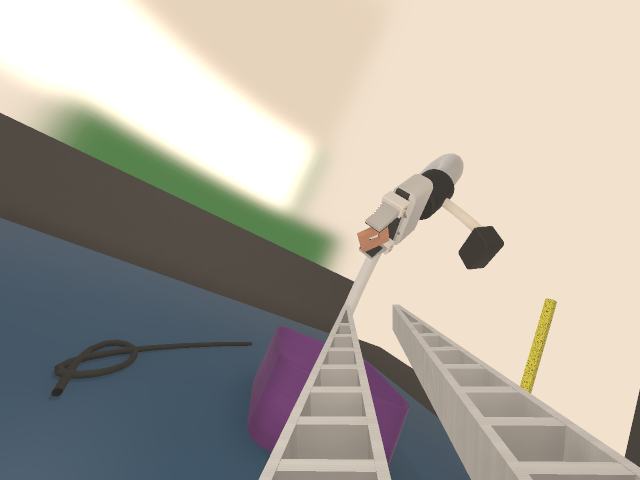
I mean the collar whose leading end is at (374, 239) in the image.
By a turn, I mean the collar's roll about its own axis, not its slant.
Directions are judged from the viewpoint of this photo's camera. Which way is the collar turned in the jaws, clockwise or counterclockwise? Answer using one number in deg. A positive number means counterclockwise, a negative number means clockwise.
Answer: 18
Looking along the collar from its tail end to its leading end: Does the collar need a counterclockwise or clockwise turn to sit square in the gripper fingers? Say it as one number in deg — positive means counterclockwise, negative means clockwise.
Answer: 18
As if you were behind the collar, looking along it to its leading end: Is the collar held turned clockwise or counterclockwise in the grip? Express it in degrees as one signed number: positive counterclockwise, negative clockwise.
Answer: -18
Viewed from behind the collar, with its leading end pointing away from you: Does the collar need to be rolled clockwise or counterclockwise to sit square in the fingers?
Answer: counterclockwise
